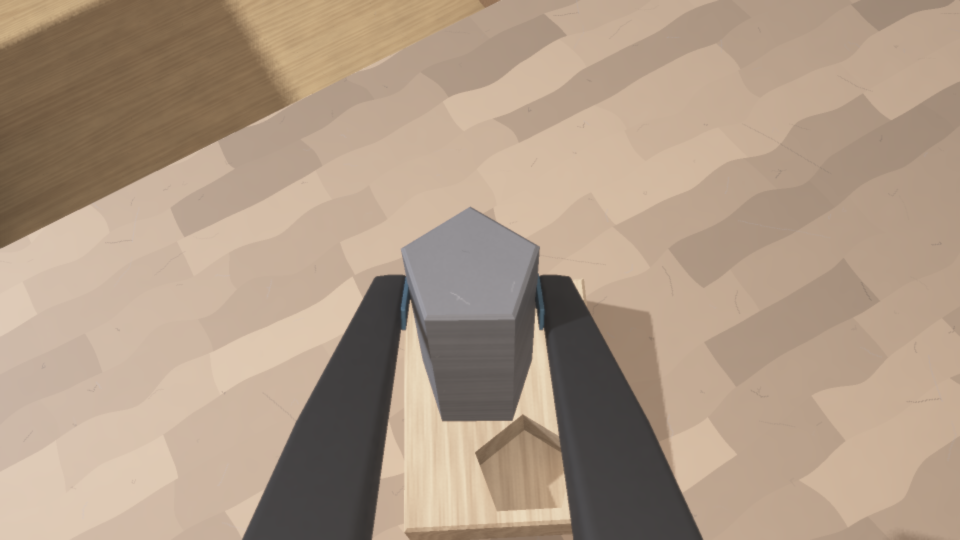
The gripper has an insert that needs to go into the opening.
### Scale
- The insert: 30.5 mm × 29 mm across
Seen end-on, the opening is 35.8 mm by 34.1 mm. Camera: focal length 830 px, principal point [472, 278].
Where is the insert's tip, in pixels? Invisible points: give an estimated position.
[477, 377]

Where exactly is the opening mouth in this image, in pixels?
[526, 465]

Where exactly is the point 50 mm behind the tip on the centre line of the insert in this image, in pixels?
[471, 286]

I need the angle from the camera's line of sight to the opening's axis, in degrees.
15°

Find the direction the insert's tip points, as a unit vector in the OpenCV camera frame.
[0.03, 0.51, 0.86]

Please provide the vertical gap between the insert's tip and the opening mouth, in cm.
7.3 cm

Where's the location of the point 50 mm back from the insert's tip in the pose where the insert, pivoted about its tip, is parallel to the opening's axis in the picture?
[459, 296]

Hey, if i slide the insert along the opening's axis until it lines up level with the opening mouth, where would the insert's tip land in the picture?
[494, 453]

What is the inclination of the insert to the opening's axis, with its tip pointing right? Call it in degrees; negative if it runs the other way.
-3

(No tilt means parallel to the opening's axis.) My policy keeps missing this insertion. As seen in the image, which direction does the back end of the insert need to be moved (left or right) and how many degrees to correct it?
Left, 3 degrees

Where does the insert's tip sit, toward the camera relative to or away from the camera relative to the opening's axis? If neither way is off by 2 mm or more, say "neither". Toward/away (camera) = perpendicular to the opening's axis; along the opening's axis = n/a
away

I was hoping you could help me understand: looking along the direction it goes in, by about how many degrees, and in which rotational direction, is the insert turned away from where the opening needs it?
2° clockwise

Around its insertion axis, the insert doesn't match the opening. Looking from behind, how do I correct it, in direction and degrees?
Counter-clockwise by 2°

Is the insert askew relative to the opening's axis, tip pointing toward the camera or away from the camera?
toward

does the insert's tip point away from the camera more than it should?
no

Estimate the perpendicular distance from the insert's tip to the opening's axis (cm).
1.2 cm
